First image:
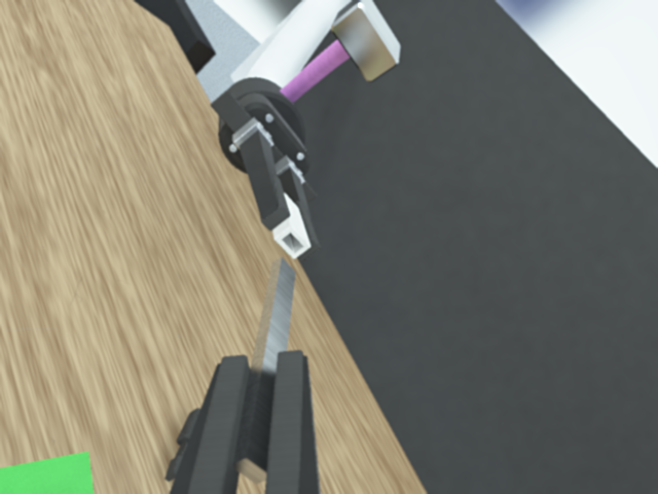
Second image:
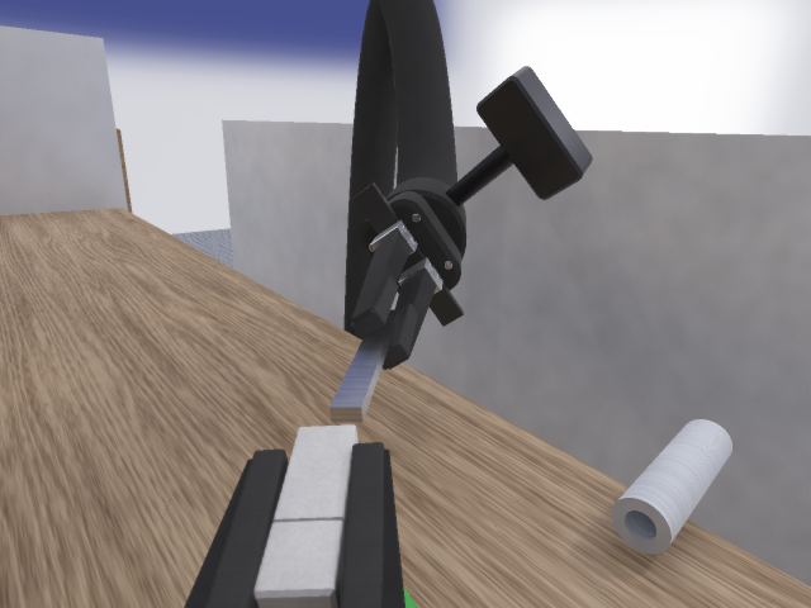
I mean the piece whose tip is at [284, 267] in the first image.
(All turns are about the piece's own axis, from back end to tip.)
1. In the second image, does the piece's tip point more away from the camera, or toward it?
Toward
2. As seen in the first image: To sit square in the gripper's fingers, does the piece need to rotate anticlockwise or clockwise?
Clockwise
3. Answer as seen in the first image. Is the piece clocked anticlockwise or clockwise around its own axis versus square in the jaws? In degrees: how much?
Anticlockwise, 31 degrees
